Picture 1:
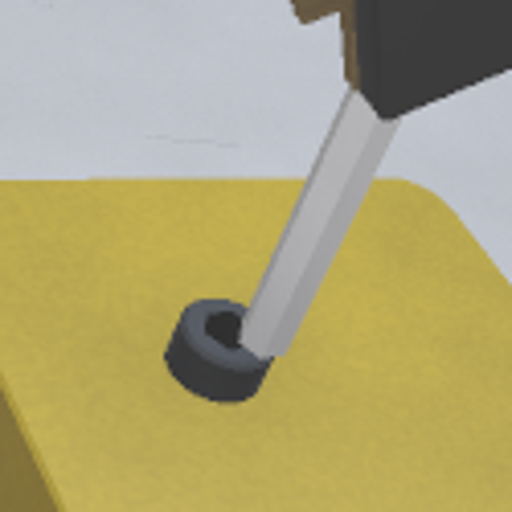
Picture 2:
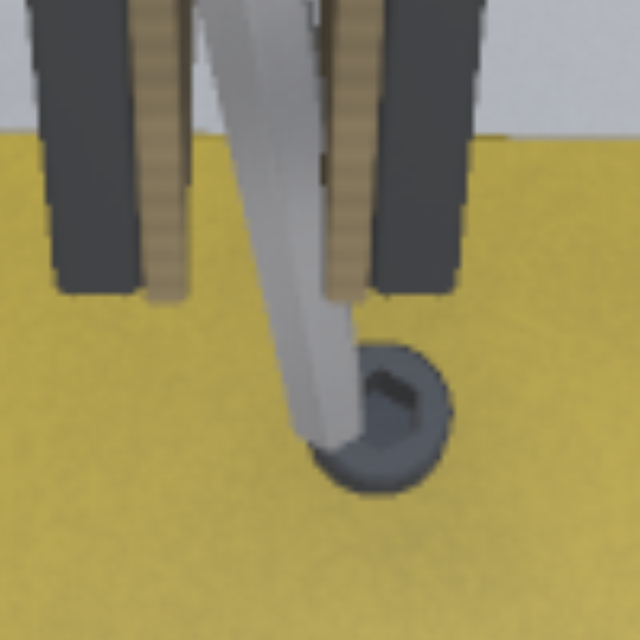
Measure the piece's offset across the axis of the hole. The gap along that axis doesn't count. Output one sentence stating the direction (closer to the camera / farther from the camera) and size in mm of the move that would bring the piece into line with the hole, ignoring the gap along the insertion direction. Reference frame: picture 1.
Move it 1.6 mm farther from the camera.
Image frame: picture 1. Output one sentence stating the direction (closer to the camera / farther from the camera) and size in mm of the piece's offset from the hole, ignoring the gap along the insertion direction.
The piece is 1.6 mm closer to the camera.
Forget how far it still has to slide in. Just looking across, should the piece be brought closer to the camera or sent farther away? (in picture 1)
farther away
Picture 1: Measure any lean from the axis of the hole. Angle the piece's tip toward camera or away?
toward
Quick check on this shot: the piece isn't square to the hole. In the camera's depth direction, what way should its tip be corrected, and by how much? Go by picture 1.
Toward the camera, 7.6°
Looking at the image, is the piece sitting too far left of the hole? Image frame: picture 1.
No
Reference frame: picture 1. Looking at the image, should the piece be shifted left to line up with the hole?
Yes
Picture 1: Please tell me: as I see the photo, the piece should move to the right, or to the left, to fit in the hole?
To the left
